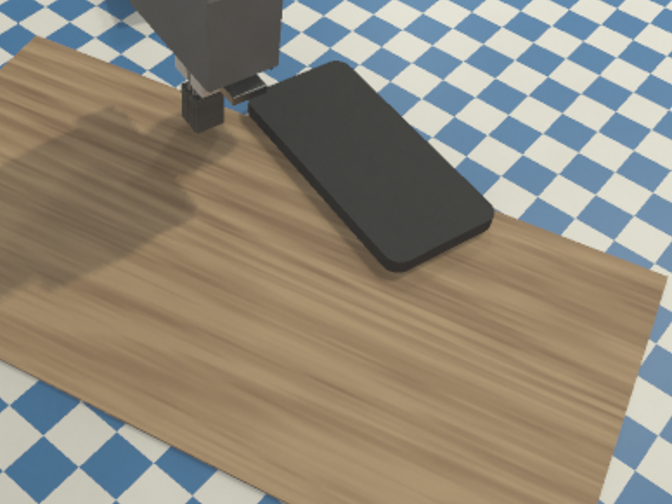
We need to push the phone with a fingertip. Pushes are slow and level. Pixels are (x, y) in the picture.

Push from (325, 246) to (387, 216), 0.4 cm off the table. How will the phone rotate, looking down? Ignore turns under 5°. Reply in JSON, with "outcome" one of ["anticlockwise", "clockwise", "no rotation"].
{"outcome": "anticlockwise"}
